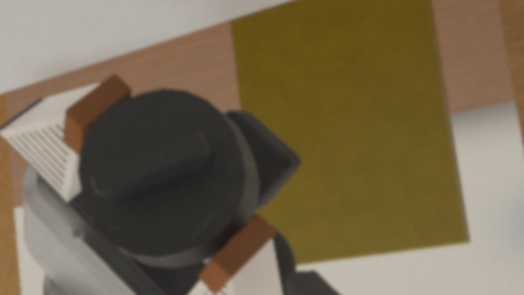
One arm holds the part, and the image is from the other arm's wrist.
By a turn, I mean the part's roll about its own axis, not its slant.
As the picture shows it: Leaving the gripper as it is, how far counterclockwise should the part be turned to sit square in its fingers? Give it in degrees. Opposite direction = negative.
25
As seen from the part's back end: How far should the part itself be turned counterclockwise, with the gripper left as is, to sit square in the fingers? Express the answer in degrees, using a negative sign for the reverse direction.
-25
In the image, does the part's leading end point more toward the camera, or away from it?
toward
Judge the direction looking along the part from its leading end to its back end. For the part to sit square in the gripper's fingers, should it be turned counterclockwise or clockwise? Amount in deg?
counterclockwise, 25 deg
